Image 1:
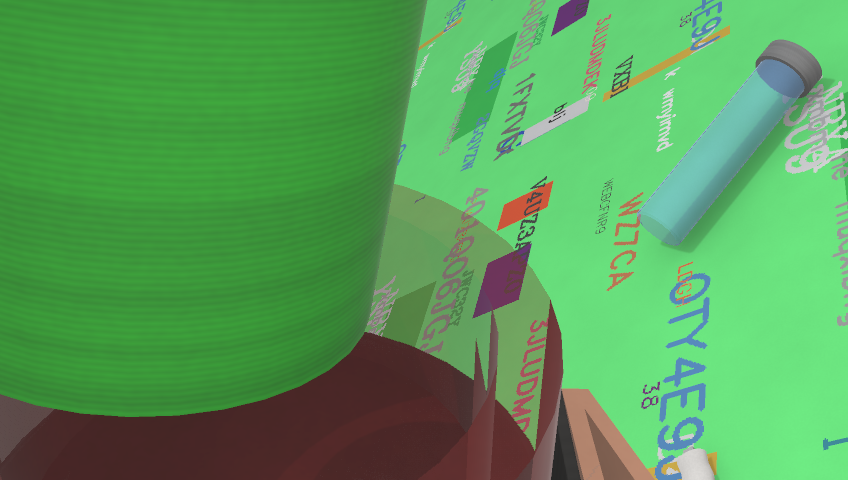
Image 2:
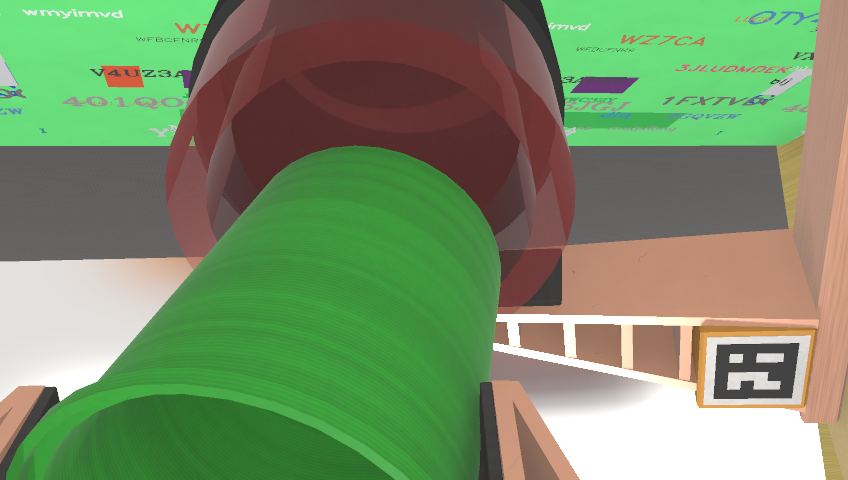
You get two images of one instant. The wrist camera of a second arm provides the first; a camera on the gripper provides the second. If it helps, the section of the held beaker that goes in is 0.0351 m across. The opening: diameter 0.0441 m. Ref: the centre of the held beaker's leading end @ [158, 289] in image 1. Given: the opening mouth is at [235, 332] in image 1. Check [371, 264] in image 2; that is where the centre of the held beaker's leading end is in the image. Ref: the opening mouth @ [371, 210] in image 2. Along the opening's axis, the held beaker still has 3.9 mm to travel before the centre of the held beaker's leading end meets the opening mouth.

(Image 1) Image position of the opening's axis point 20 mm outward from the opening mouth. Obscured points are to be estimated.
[204, 119]

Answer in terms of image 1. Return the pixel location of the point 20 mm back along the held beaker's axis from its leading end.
[161, 50]

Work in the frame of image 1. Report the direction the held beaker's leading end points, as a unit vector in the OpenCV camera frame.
[-0.13, 0.90, 0.41]

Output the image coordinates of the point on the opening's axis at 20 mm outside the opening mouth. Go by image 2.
[364, 308]

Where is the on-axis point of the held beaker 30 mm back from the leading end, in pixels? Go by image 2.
[307, 410]

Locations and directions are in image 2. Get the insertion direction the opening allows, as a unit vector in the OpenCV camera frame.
[-0.01, -0.60, 0.80]

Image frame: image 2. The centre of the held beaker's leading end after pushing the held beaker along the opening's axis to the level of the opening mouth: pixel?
[372, 247]

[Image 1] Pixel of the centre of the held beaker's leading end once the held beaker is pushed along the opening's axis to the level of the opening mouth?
[165, 325]

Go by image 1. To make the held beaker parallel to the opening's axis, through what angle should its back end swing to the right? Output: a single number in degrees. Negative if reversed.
-10

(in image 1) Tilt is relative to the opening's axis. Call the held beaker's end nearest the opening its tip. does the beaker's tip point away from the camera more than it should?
no

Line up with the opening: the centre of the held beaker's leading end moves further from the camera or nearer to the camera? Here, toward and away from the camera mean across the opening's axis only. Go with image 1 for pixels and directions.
Nearer

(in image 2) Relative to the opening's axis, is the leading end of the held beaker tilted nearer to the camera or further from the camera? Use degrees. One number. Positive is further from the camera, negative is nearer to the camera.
5
